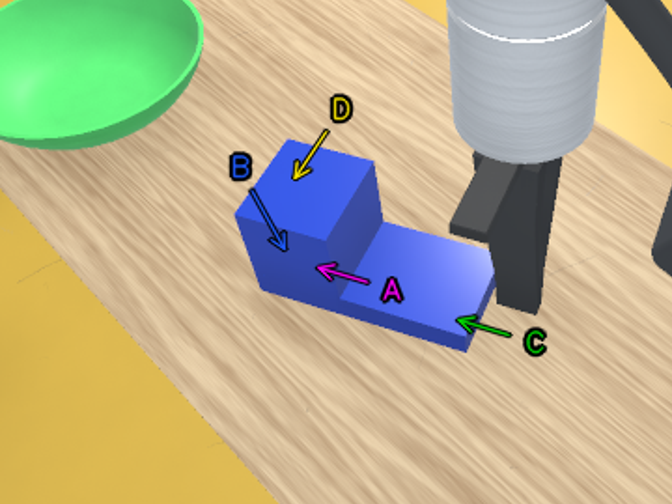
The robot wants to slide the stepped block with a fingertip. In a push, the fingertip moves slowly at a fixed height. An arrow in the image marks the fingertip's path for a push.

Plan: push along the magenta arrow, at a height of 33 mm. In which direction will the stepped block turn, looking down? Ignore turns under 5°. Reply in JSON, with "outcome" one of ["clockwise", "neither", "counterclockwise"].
{"outcome": "clockwise"}
